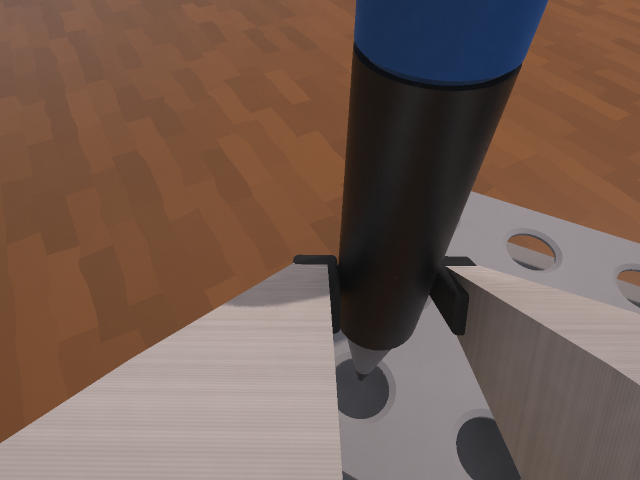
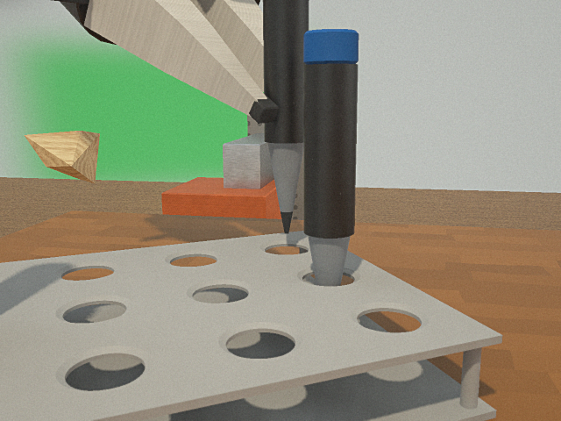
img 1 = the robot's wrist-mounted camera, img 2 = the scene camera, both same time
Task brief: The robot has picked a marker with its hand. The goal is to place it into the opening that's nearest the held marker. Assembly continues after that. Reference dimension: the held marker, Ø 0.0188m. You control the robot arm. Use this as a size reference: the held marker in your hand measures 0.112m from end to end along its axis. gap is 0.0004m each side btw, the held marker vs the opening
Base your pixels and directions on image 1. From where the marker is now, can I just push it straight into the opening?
Yes. It's lined up and straight, so guide it straight in.
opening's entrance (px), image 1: [359, 385]
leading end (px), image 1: [360, 377]
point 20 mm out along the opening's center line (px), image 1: [364, 360]
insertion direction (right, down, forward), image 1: [0.00, 0.64, 0.77]
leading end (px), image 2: [286, 233]
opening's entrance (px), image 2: [286, 247]
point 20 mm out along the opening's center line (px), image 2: [286, 203]
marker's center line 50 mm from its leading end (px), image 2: [286, 118]
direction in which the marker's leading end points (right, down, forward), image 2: [0.01, 0.98, 0.22]
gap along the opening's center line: 6 mm
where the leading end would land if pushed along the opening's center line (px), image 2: [286, 247]
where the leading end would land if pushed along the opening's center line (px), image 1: [359, 385]
